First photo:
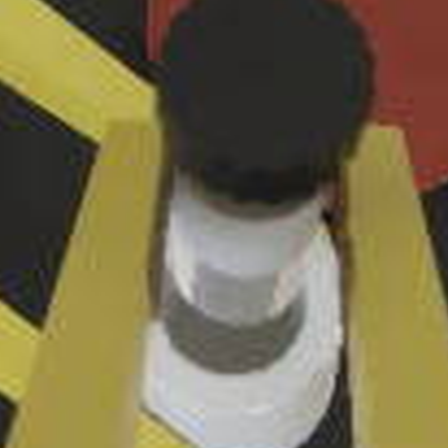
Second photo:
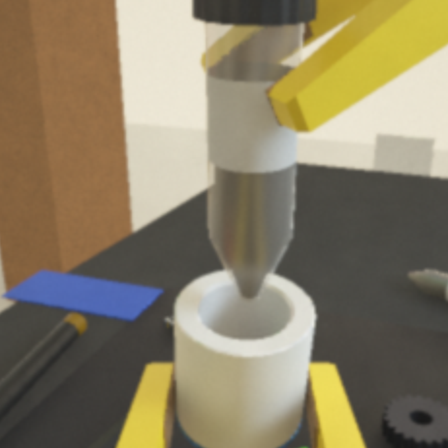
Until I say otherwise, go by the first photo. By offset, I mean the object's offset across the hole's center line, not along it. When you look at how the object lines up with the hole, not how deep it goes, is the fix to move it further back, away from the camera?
Yes
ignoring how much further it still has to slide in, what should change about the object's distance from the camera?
make it farther
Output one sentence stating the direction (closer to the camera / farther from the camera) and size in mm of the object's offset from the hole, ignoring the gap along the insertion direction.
The object is 1 mm closer to the camera.
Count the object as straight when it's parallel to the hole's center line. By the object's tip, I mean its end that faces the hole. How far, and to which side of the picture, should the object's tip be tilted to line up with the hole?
4° to the right
